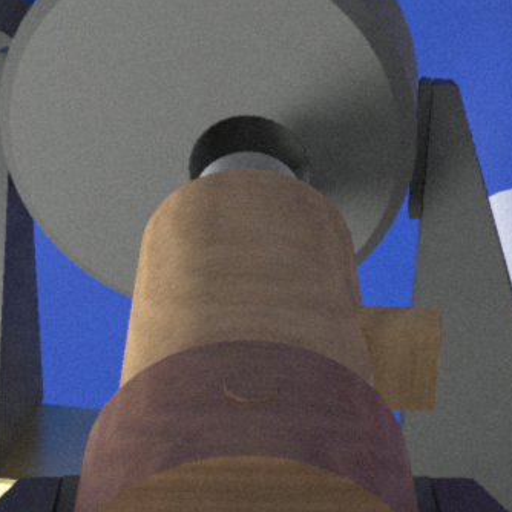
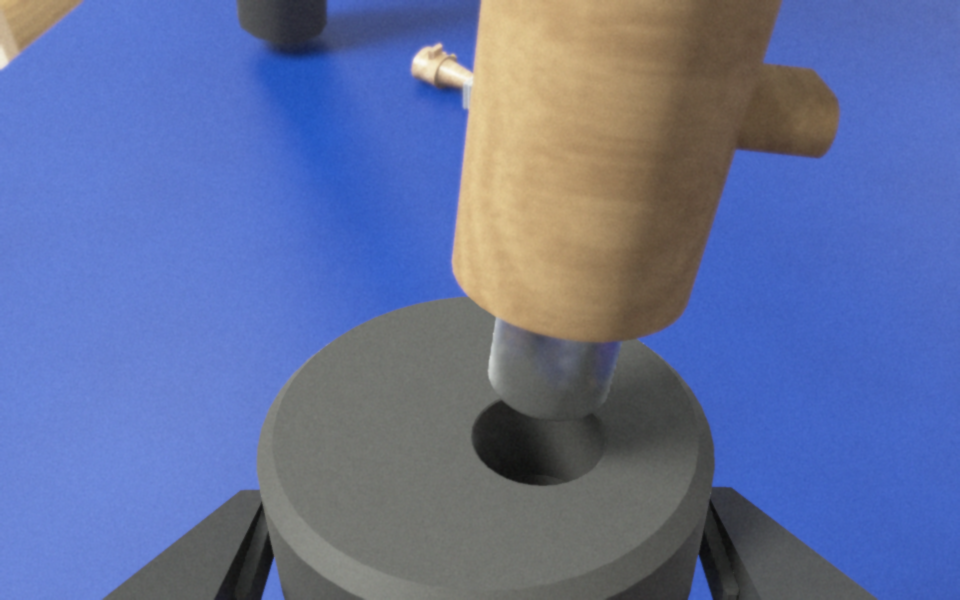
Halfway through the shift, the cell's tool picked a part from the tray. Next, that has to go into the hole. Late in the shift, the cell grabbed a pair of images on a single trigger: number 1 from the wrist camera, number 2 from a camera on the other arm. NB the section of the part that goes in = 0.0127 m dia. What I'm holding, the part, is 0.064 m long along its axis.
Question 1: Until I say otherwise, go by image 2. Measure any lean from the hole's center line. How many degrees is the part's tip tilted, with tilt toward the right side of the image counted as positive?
-7°
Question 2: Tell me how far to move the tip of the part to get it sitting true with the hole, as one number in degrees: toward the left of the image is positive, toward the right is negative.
-7°
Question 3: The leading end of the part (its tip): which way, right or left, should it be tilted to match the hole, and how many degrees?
Right, 7°
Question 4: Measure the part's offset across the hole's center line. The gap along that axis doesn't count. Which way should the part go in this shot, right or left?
It should go left.
